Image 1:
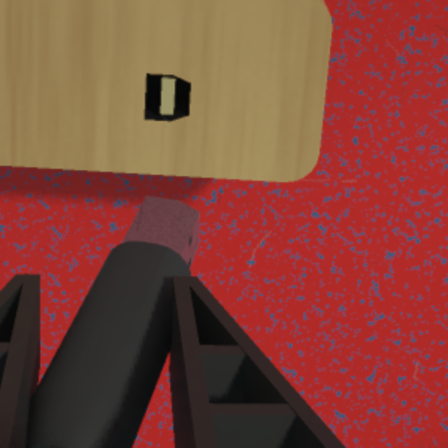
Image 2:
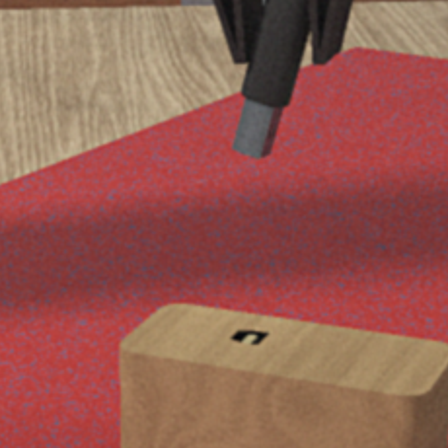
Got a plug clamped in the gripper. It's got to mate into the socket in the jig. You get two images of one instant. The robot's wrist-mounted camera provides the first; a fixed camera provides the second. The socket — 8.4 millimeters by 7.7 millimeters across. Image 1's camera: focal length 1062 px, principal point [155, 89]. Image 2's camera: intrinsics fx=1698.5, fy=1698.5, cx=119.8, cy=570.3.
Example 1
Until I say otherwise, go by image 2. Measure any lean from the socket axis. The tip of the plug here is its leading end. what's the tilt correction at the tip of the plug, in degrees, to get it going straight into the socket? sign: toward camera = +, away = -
-2°
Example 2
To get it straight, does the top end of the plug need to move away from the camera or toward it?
Toward
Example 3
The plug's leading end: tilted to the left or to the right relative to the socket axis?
Left
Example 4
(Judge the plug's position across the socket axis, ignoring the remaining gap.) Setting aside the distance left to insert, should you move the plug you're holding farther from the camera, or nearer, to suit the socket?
Nearer
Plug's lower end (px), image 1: [172, 224]
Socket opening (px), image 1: [167, 98]
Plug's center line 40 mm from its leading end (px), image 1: [76, 433]
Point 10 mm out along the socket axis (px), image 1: [165, 118]
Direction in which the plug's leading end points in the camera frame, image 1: [0.25, -0.41, 0.88]
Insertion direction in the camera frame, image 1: [0.04, -0.32, 0.95]
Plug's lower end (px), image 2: [250, 152]
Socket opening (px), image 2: [249, 336]
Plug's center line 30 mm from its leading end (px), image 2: [287, 18]
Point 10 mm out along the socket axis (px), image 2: [250, 296]
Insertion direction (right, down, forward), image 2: [0.01, 0.87, 0.49]
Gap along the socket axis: 4.26 cm
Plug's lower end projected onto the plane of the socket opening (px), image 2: [245, 331]
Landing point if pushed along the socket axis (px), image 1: [179, 115]
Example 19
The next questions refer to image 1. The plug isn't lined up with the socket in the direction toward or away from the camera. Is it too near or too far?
Too far
